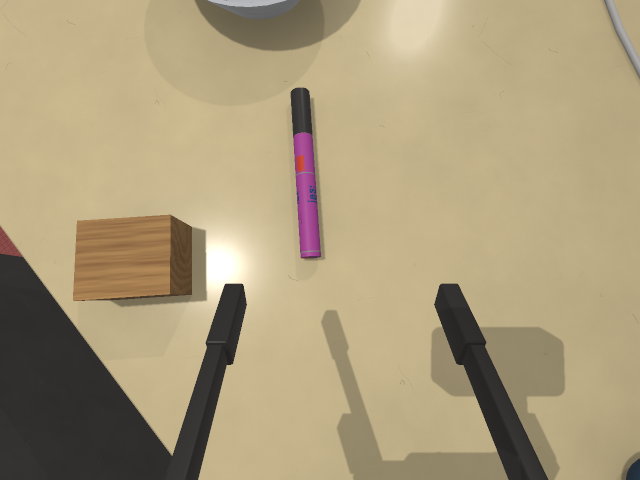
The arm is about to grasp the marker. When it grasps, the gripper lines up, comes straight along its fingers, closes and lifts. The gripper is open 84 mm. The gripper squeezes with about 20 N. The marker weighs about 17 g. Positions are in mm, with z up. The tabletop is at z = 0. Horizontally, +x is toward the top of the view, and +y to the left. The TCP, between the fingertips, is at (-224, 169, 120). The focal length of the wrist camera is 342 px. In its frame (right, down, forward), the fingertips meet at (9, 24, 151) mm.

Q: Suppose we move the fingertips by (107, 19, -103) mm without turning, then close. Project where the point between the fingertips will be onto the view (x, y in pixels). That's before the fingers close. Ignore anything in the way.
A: (306, 159)

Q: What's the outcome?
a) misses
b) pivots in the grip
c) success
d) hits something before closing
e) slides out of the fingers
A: e
